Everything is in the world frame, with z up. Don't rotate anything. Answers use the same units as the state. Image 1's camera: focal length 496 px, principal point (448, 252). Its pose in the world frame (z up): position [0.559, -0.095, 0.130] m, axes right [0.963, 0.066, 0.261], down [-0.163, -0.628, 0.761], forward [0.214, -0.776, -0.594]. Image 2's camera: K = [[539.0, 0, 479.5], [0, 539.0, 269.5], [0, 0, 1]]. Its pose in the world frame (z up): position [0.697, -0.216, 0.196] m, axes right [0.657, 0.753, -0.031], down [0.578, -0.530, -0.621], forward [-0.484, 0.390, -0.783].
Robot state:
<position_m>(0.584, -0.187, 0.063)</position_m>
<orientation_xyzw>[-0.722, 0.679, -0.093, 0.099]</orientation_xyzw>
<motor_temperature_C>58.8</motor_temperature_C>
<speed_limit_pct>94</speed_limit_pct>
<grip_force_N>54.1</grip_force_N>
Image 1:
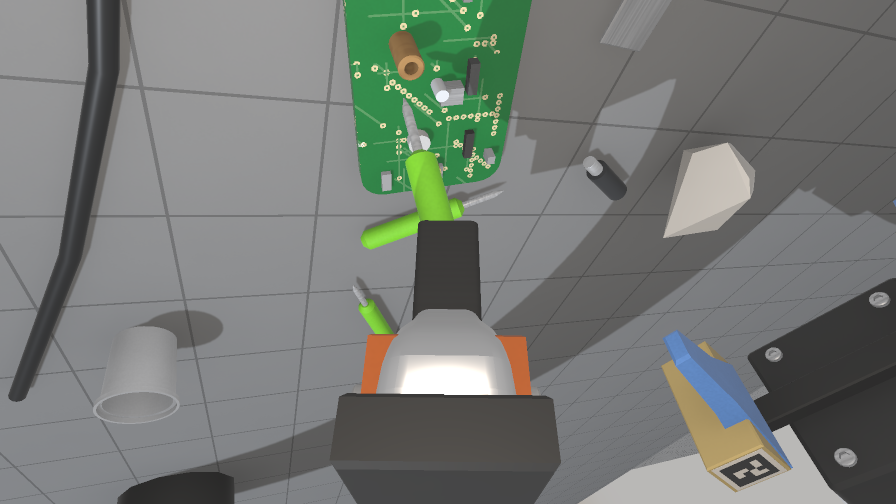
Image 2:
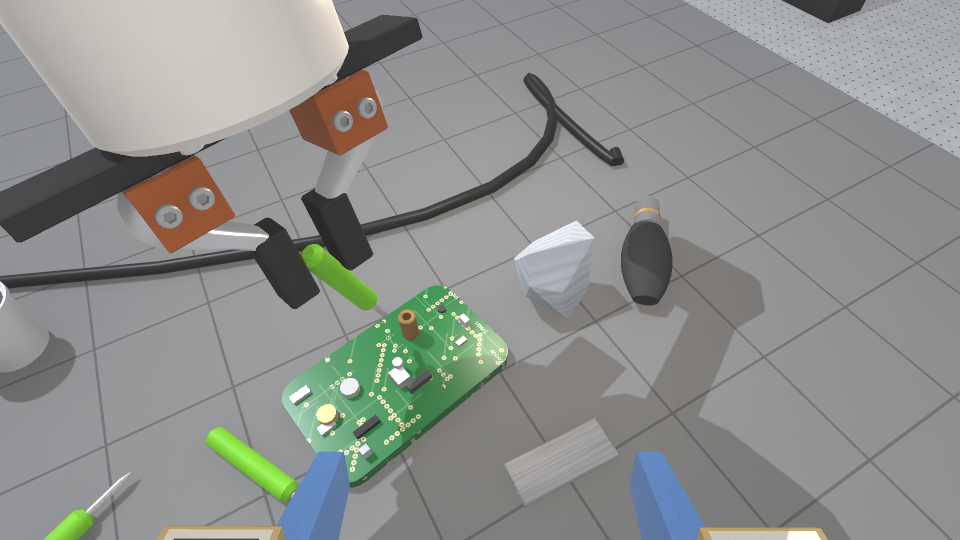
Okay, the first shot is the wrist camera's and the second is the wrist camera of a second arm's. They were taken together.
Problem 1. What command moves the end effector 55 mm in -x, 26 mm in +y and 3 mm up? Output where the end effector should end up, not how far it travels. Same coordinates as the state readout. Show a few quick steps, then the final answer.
Now at (0.584, -0.187, 0.063)
Move by (-0.055, 0.026, 0.003)
x: 0.584 - 0.055 = 0.529
y: -0.187 + 0.026 = -0.161
z: 0.063 + 0.003 = 0.066
Answer: (0.529, -0.161, 0.066)
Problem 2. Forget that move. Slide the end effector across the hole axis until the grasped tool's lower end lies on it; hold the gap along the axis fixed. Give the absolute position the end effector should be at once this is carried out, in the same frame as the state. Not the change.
(0.587, -0.181, 0.063)
